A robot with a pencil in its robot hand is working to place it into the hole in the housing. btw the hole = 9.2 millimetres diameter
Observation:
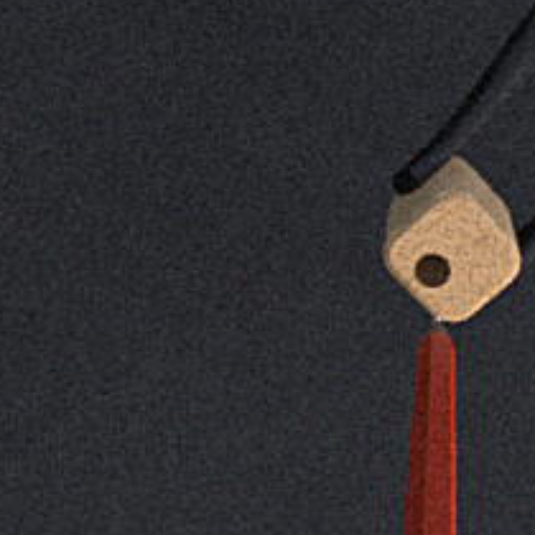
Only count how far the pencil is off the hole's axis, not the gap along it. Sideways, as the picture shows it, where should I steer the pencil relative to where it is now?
Further left
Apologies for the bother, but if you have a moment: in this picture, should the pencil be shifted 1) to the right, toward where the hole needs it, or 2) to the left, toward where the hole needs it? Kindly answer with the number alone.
2
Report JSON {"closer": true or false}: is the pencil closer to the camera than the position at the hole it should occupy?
{"closer": false}
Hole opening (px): (432, 271)
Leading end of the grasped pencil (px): (437, 318)
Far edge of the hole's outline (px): (432, 288)
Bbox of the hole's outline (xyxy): [414, 253, 450, 288]
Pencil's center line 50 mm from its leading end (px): (434, 411)
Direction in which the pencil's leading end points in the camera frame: [-0.02, -0.40, 0.91]
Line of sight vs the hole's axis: 19°
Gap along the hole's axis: 19 mm
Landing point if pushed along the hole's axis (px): (436, 290)
